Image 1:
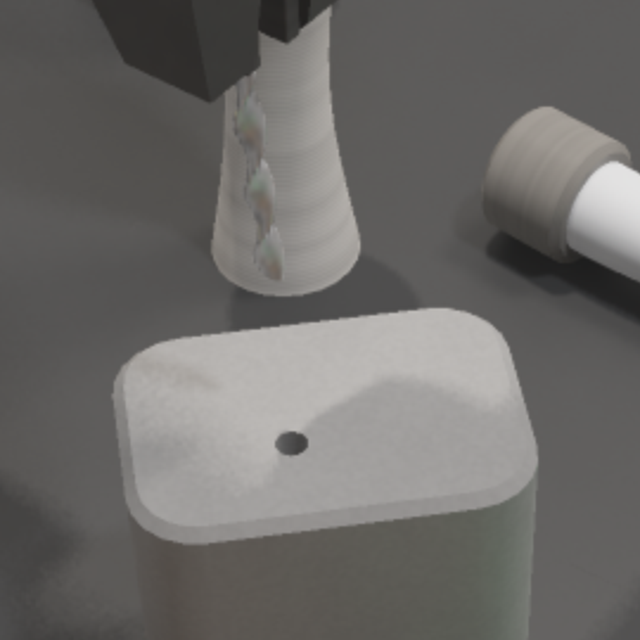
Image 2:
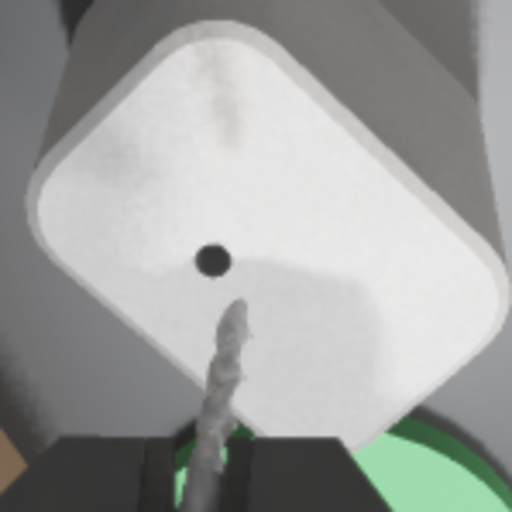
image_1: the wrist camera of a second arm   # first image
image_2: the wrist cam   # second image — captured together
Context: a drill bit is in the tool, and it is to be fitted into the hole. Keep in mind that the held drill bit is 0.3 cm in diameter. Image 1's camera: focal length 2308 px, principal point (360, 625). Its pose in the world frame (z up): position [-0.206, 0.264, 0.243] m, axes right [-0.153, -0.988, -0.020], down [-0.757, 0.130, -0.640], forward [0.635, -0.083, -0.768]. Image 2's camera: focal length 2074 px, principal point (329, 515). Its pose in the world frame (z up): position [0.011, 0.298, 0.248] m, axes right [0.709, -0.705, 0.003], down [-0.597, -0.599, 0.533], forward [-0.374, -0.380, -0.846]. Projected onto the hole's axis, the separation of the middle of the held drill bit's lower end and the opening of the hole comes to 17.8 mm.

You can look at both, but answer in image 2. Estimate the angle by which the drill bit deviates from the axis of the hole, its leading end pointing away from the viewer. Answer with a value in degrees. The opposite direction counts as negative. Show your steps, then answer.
Leading end at (239, 314)
20 mm back along its center line: (216, 430)
If it were straight, that would be at (229, 441)
The difference has a component of 9.5 px toward the viewer
At about 12.18 px/mm, that's 9.5 / 12.18 = 0.8 mm
Its rear end leans asin(0.8 / 20) = 2° that way, so its leading end points away from the viewer
Answer: 2
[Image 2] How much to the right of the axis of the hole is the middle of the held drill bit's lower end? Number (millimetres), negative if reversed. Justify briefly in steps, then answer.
Leading end at (239, 314), hole at (213, 260)
Gap along the axis ≈ 17.8 mm
Pushed straight in, it lands at (246, 222)
Its miss has a component of 29.2 px to the right
Scale that way ≈ 11.58 px/mm
Offset = 29.2 / 11.58 = 2.5 mm
Answer: 2.5
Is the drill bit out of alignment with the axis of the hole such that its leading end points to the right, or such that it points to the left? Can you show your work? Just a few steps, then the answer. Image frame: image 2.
Leading end at (239, 314)
20 mm back along its center line: (216, 430)
If it were straight, that would be at (229, 441)
The difference has a component of 13.9 px to the left
At about 14.19 px/mm, that's 13.9 / 14.19 = 1.0 mm
Its rear end leans asin(1.0 / 20) = 3° that way, so its leading end points to the right
Answer: right
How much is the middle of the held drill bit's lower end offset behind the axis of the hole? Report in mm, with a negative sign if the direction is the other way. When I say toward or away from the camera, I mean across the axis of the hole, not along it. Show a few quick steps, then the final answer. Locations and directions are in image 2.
Image 2: leading end at (239, 314), hole at (213, 260)
Image 1: leading end at (271, 273), hole at (291, 443)
Let g be the gap along the axis, d the offset away from image 2's camera, and s the offset to the right in image 2
s ≈ 2.5 mm
In image 2 it looks 4.0 mm out along the axis: 0.43 g + 0.9 d - 0.01 s = 4.0
In image 1 it looks 15.7 mm out along the axis: 0.7 g - 0.51 d + 0.5 s = 15.7
Solving: g = 17.7 mm, d = -4.0 mm
Answer: -4.0
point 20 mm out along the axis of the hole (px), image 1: (282, 287)
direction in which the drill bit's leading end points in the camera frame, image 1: [0.08, 0.63, 0.77]
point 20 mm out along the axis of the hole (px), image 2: (202, 368)
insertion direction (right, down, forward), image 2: [0.00, -0.53, 0.85]
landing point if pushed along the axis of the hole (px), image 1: (280, 410)
